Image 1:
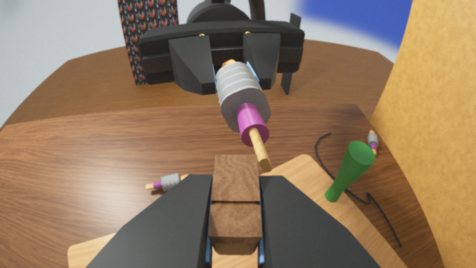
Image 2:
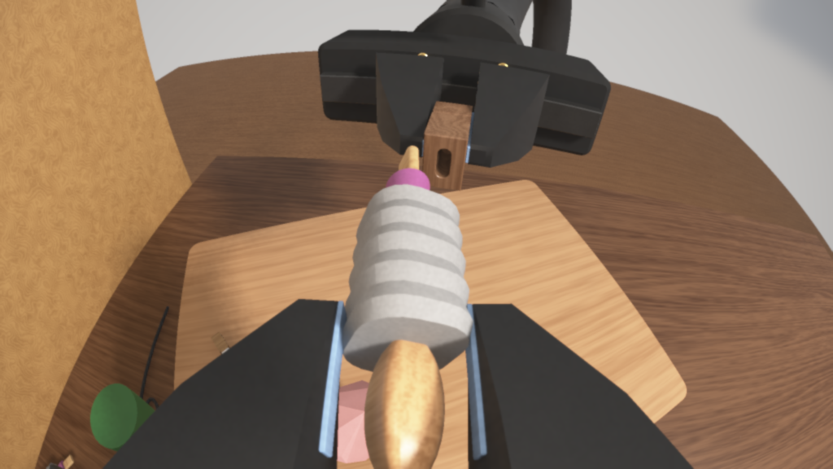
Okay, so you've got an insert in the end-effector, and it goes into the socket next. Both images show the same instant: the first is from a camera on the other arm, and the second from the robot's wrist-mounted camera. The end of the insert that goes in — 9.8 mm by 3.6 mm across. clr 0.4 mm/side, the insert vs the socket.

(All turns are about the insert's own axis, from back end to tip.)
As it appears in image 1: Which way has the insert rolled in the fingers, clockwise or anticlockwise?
Anticlockwise
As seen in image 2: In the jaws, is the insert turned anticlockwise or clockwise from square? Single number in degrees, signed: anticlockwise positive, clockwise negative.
-22
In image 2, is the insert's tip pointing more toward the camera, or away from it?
Away
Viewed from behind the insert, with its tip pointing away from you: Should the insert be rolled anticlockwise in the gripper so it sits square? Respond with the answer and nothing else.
Yes
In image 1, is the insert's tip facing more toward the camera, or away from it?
Toward
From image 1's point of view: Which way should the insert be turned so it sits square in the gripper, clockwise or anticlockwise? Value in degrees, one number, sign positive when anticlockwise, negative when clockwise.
-22
